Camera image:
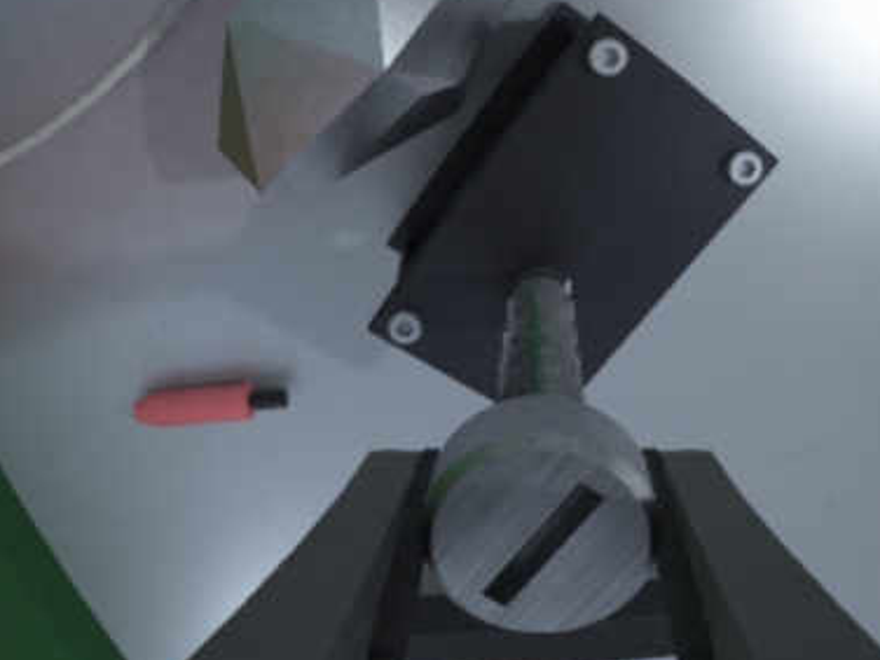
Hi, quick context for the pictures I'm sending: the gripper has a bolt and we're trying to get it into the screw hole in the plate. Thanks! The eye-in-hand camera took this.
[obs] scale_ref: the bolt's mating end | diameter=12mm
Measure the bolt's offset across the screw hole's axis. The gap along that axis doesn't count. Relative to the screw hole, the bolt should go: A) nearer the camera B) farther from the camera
B

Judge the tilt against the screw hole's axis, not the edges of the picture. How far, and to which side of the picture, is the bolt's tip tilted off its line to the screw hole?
4° to the right

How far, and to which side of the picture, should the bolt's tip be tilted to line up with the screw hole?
4° to the left

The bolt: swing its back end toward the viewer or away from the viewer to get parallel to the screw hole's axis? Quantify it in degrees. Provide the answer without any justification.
Away, 9°

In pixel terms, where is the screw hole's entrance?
(541, 296)

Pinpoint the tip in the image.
(540, 306)

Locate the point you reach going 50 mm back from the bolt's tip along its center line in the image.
(540, 419)

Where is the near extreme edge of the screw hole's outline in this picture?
(534, 267)

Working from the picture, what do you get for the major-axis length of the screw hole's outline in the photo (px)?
66 px

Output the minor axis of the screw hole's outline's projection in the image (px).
59 px

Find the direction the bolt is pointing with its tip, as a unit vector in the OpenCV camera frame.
[0.00, -0.45, 0.89]

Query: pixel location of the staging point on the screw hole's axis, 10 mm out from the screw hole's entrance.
(546, 319)

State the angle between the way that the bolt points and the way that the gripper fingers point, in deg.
0°

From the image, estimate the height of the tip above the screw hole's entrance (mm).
6 mm

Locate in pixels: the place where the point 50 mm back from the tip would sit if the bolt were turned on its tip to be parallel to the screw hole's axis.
(577, 468)

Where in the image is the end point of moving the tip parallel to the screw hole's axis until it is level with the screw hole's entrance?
(537, 293)
